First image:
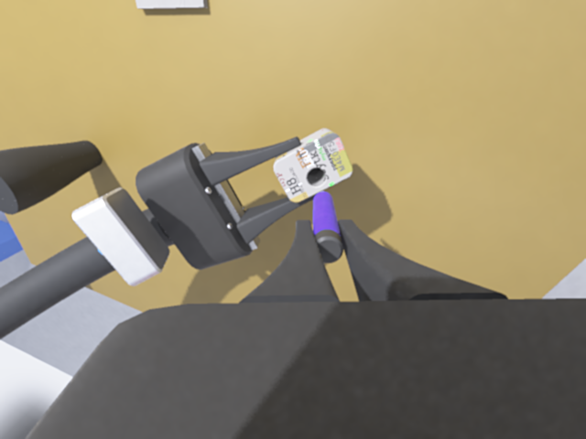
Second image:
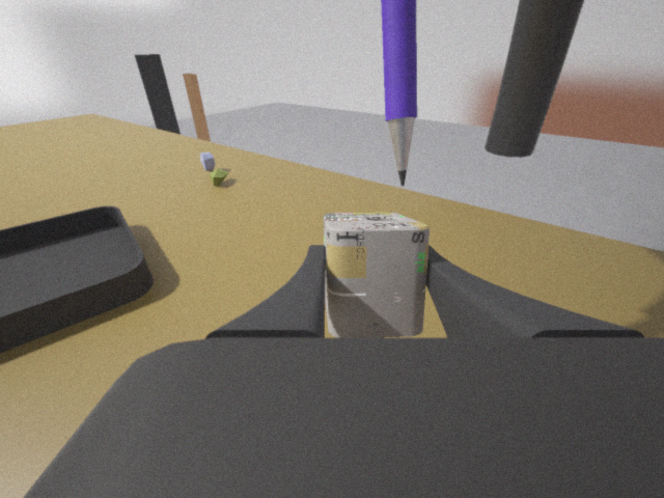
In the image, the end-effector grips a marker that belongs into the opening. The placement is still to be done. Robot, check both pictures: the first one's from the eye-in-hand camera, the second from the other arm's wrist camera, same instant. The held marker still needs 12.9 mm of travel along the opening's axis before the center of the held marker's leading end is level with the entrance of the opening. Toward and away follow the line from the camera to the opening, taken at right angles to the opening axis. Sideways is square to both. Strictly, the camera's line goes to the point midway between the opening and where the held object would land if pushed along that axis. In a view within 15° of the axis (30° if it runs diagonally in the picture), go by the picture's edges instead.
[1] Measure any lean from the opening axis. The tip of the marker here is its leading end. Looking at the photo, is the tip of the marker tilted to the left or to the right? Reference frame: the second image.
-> To the right.

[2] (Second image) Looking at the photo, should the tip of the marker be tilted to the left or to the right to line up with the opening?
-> To the left.
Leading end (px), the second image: (402, 186)
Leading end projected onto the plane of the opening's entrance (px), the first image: (319, 185)
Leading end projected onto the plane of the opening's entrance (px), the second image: (401, 218)
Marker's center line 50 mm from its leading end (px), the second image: (399, 40)

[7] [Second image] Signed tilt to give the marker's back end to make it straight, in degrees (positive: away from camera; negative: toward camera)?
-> +5°

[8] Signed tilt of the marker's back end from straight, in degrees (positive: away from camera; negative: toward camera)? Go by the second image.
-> -5°
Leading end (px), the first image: (322, 191)

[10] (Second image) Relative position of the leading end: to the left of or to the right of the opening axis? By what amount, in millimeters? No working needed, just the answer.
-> Right, 6.8 mm
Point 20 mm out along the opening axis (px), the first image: (319, 185)
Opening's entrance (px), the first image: (316, 177)
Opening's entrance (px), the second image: (384, 218)

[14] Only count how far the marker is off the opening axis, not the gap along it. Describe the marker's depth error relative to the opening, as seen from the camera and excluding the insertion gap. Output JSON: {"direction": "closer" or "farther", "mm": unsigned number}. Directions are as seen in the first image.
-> {"direction": "farther", "mm": 6.9}

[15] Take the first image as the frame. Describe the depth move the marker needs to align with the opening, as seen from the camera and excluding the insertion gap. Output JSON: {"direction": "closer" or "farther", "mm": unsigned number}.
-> {"direction": "closer", "mm": 6.9}
